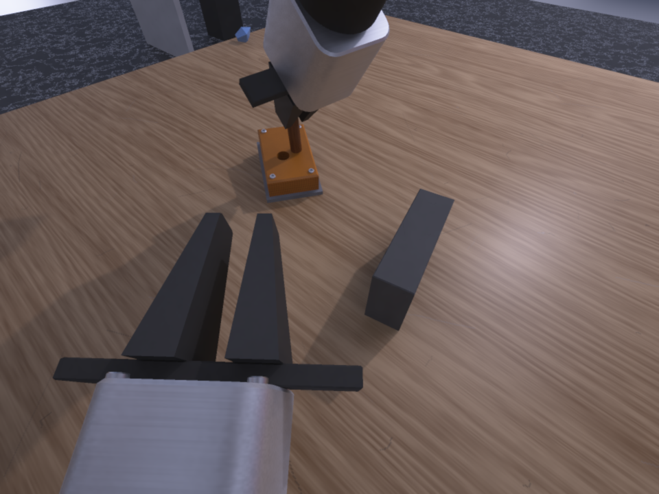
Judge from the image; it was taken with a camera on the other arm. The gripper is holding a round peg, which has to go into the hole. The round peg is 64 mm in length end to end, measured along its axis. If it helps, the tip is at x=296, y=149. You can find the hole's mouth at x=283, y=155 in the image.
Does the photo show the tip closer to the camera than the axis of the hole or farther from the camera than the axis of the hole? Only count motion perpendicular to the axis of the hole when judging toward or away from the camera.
farther
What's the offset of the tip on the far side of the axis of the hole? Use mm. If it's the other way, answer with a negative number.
5.0
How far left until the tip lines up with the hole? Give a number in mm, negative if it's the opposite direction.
11.8
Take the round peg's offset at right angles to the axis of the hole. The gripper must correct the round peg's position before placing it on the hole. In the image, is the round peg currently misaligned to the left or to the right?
To the right
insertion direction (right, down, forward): [-0.04, 0.51, 0.86]
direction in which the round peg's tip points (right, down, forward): [0.01, 0.51, 0.86]
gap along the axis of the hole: 1.7 mm
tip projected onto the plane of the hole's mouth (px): x=296, y=150
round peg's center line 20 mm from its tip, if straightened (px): x=294, y=129
